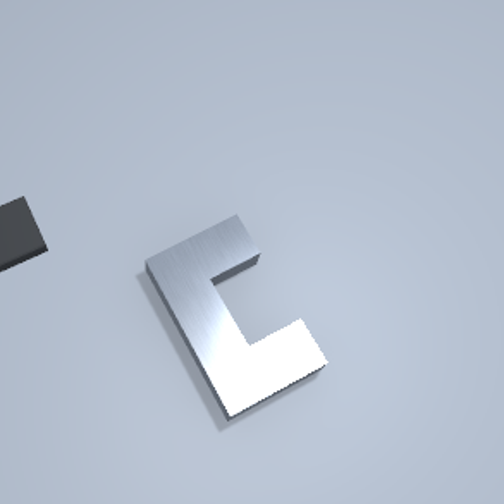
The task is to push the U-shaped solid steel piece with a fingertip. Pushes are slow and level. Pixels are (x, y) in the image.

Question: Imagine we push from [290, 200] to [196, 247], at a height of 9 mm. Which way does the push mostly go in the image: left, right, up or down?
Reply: left

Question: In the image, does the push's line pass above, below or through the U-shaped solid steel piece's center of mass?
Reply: Above it

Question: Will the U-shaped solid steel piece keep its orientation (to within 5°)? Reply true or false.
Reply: false
